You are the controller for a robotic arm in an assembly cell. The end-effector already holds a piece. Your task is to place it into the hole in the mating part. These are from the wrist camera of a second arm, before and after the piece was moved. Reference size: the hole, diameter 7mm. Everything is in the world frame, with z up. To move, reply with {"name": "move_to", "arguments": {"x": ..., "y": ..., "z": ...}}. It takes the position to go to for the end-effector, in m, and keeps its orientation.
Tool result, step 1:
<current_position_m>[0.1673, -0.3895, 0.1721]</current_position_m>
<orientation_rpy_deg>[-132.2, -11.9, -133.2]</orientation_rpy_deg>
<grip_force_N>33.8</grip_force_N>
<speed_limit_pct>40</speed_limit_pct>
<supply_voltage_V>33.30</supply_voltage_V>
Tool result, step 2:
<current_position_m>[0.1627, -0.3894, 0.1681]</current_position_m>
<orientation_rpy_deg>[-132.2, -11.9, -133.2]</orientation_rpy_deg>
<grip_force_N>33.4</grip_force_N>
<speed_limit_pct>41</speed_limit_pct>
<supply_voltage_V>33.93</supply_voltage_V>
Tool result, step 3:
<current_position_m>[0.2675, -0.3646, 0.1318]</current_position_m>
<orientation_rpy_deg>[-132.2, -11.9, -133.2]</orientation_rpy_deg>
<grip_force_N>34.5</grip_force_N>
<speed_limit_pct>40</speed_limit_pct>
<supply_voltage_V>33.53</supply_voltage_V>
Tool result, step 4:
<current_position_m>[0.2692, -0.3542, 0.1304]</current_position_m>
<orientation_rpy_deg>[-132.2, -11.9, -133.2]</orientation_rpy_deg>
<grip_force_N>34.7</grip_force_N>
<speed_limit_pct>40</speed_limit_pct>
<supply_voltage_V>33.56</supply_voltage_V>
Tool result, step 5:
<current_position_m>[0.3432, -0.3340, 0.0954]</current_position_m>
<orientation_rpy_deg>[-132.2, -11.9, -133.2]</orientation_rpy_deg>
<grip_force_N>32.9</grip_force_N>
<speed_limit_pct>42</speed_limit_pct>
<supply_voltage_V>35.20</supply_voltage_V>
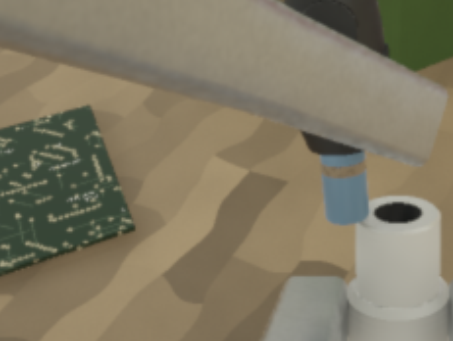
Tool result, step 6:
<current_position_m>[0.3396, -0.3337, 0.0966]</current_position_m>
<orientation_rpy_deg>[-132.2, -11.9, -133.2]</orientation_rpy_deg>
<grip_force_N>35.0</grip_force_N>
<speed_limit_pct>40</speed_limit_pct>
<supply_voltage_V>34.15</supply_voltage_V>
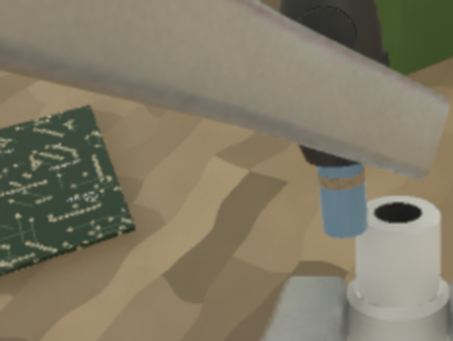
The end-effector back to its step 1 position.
{"name": "move_to", "arguments": {"x": 0.1673, "y": -0.3895, "z": 0.1721}}

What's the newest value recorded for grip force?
35.0 N
